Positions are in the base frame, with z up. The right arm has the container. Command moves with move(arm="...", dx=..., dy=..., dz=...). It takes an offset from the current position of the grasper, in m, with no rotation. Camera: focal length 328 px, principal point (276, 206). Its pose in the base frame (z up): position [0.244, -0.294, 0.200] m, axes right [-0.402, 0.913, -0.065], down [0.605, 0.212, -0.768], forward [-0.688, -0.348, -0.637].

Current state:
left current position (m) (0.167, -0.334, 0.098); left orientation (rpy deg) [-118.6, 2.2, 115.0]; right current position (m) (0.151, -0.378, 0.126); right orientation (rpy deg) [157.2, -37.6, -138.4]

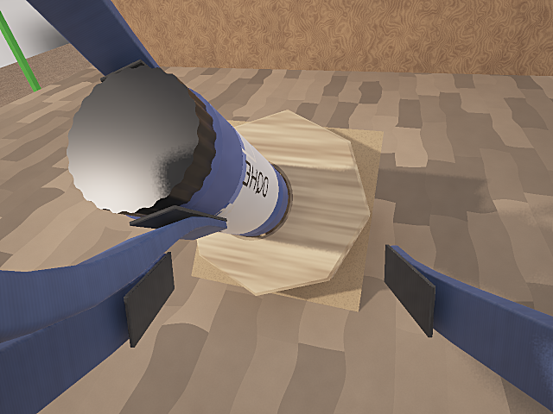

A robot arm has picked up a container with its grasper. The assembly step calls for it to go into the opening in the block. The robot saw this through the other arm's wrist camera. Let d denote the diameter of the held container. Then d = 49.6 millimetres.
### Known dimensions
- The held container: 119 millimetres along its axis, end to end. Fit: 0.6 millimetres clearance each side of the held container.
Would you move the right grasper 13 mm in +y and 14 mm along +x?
move(arm="right", dx=0.014, dy=0.013, dz=0.000)
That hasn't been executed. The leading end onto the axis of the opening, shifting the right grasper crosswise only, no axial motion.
move(arm="right", dx=0.000, dy=0.000, dz=0.000)
